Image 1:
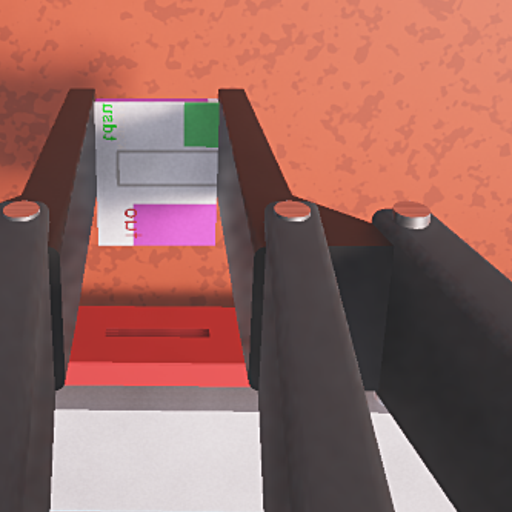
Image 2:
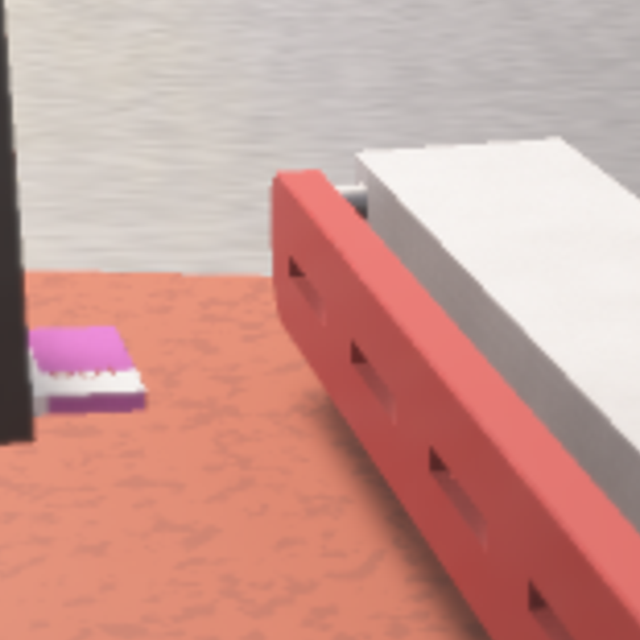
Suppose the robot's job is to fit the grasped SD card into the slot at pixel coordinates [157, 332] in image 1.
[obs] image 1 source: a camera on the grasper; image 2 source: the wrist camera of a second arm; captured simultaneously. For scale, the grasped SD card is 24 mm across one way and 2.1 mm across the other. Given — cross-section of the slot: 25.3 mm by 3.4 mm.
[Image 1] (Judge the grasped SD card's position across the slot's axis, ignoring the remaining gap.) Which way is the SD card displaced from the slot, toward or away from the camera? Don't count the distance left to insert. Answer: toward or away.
toward

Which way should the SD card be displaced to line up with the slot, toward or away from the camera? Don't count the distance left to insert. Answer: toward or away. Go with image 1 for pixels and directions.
away

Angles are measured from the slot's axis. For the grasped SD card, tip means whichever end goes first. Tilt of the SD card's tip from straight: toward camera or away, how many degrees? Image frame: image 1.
Away, 2°

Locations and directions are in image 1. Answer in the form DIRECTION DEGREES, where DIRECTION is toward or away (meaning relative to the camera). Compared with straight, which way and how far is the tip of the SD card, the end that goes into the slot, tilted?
away 2

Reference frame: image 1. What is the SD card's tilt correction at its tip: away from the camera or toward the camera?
The tip needs 2° toward the camera.
